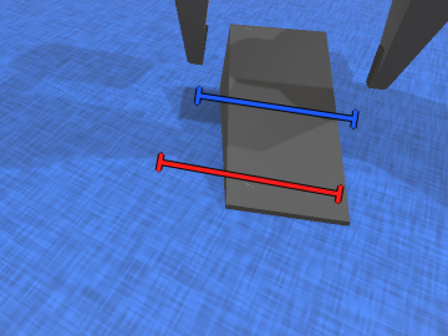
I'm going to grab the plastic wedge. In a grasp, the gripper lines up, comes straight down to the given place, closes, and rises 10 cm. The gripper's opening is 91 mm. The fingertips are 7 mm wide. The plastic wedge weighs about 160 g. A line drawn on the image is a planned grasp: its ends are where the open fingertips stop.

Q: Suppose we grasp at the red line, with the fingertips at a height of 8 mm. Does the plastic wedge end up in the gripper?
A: No
